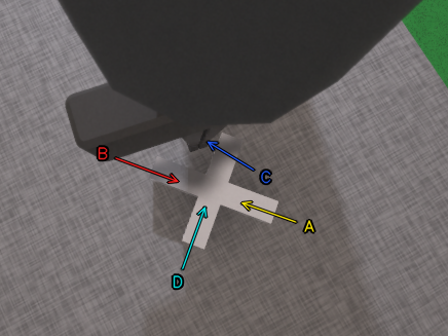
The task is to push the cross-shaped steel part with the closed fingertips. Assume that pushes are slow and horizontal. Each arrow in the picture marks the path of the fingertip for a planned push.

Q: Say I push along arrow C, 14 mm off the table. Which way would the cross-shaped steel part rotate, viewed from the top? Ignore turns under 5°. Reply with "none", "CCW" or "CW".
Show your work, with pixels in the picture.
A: The push goes from (253, 169) to (208, 142).
In the picture, it goes mostly left.
The center of mass is at (211, 190).
The push's line passes above the center of mass.
Pushing left, above the center of mass, turns it counterclockwise.
Answer: CCW
